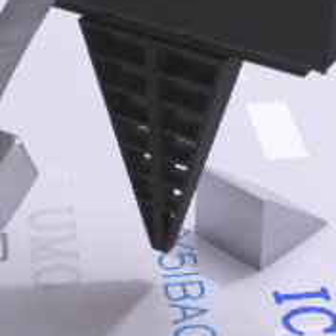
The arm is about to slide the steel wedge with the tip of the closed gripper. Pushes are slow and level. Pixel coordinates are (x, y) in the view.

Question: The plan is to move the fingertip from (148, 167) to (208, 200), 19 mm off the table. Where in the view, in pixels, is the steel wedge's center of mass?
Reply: (252, 213)

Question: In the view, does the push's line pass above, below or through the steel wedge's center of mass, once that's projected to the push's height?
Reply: Below it

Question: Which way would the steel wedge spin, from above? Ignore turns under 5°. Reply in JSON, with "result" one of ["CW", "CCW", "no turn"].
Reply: {"result": "CCW"}
